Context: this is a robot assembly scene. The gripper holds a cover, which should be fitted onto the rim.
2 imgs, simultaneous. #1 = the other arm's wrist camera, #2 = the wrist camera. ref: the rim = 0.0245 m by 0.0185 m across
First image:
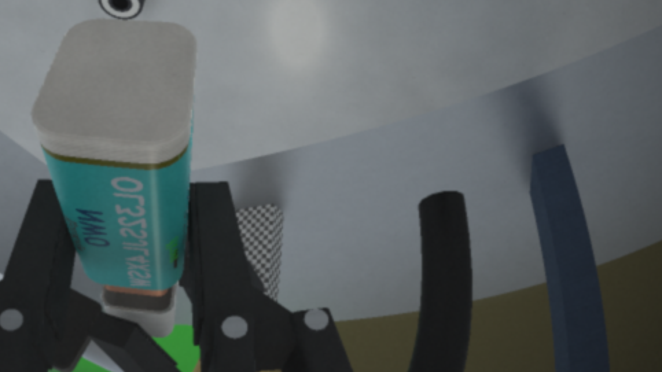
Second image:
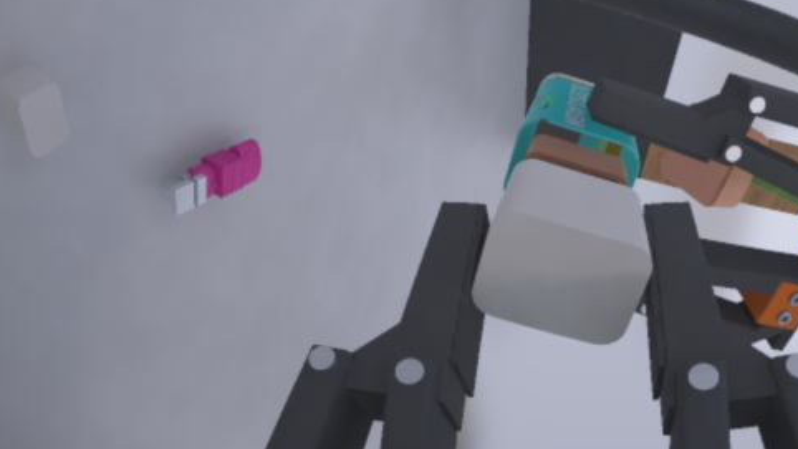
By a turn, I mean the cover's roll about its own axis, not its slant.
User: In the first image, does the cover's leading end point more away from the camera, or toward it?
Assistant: Toward
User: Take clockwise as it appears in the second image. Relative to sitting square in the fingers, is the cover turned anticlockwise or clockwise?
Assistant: Clockwise
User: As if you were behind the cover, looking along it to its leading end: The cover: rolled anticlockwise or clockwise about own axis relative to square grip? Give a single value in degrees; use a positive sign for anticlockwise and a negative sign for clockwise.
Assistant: -18
